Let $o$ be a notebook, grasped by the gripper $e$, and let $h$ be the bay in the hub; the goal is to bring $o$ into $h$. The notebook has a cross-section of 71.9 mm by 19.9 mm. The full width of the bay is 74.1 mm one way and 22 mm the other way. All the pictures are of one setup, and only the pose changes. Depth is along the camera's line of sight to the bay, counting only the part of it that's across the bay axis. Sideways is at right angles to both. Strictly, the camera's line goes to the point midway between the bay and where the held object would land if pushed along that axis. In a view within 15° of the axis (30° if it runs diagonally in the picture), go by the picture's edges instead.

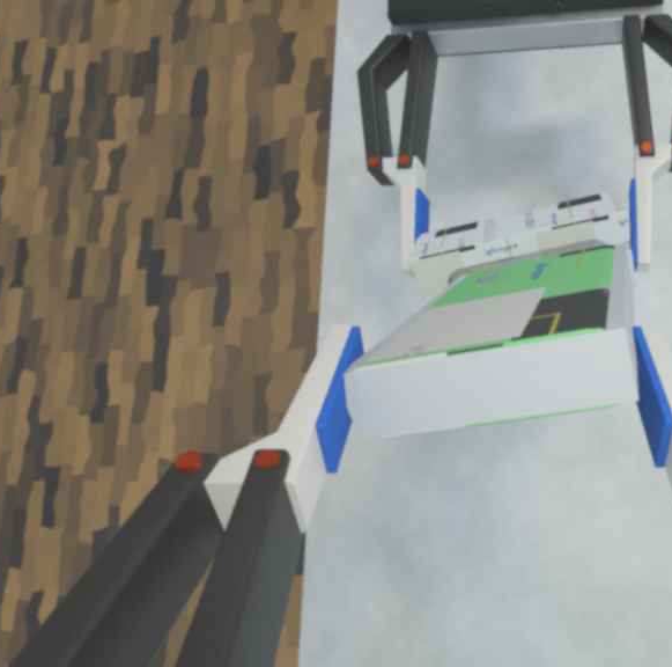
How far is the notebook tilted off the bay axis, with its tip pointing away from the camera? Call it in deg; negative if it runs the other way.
13

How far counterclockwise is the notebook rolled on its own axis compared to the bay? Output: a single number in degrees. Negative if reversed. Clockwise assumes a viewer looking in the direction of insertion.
1

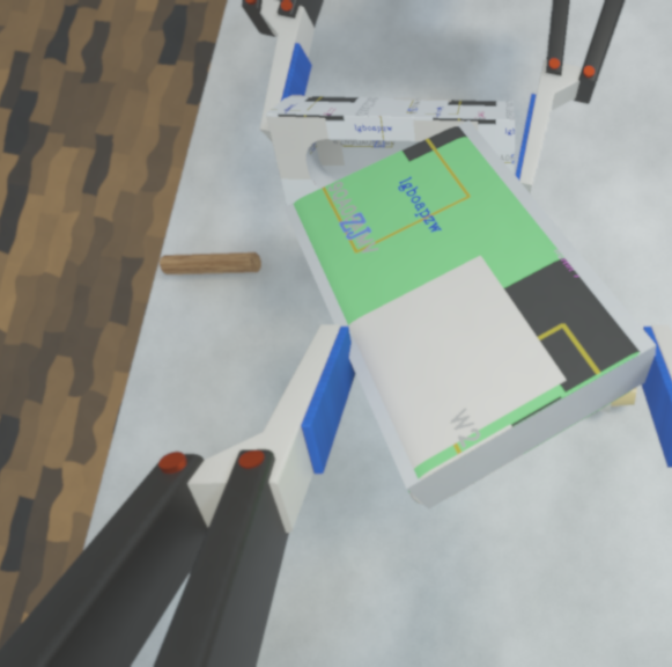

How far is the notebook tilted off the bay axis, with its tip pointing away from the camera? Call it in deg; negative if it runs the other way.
-2

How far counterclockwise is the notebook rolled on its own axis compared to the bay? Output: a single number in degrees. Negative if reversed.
16

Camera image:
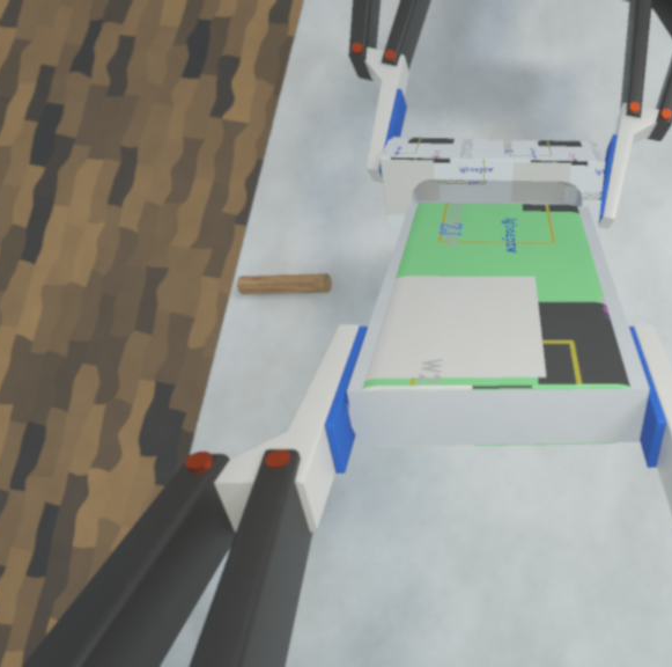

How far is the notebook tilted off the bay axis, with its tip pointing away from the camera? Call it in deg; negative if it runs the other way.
0

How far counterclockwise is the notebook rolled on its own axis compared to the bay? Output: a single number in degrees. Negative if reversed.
0

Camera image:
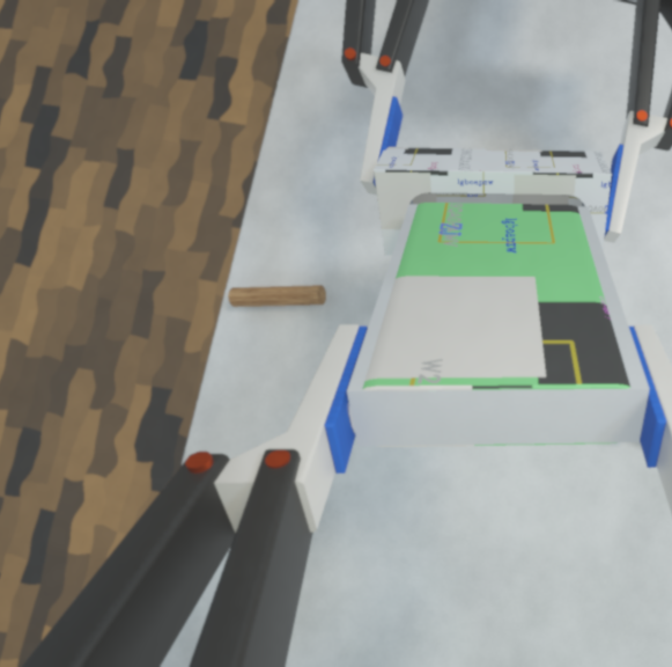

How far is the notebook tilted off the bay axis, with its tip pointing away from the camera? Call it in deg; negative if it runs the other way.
0

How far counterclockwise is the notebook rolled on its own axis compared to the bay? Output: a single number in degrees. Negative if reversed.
0

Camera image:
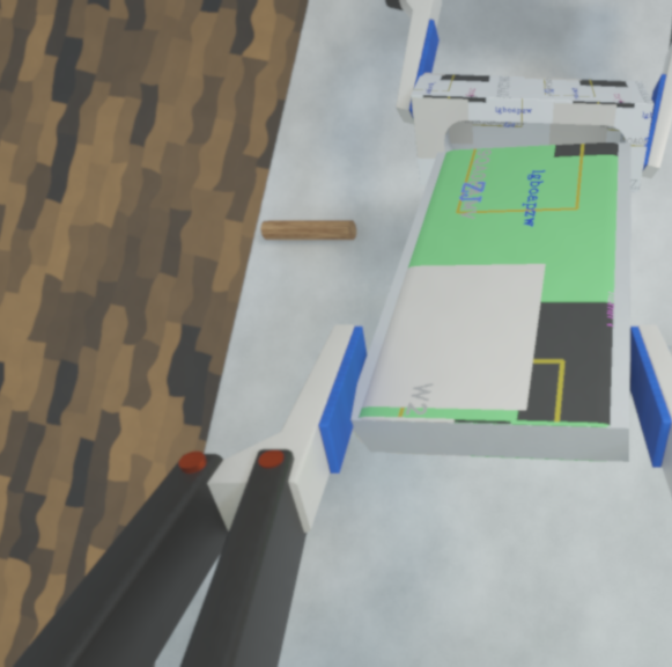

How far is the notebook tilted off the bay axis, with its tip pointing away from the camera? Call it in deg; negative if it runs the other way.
-13

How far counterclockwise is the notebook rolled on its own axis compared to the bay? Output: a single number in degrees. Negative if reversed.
9

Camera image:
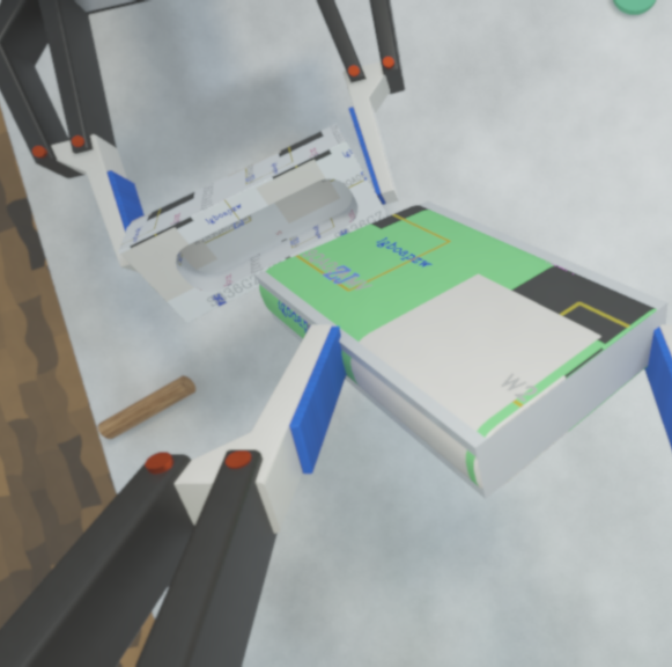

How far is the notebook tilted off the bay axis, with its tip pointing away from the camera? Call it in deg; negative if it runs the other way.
1

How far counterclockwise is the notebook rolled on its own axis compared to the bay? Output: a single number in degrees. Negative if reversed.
-14

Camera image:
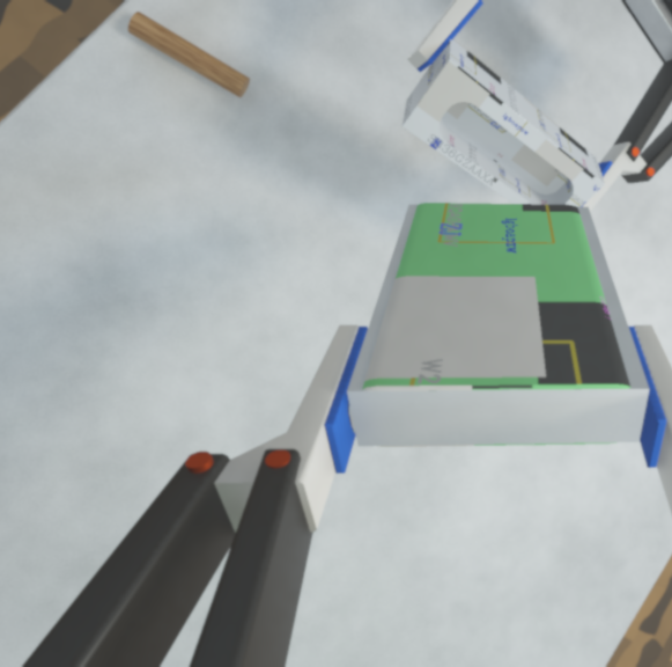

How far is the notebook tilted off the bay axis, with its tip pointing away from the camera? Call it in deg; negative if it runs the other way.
10

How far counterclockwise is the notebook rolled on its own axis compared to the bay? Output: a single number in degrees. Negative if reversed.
38

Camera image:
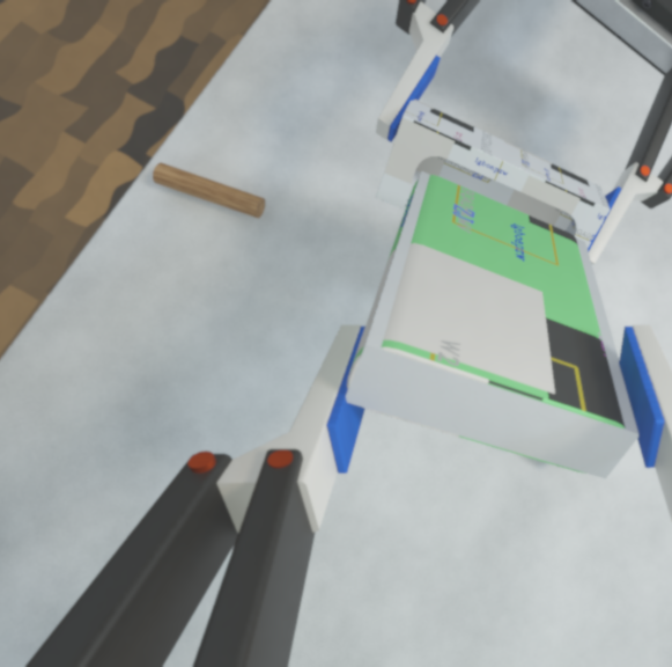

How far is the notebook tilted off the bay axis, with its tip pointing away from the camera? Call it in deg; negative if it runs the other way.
0

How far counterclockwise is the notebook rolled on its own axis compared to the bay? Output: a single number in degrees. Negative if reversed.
0
